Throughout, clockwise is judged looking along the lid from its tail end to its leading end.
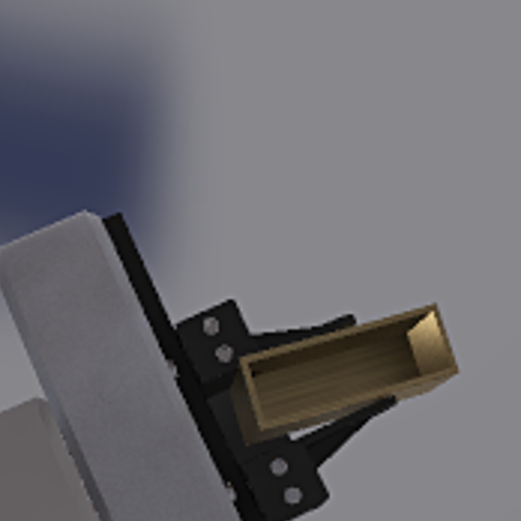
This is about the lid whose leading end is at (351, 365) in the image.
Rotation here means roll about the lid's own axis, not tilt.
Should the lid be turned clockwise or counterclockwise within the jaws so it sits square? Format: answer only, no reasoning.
Clockwise
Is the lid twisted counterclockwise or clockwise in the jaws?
Counterclockwise
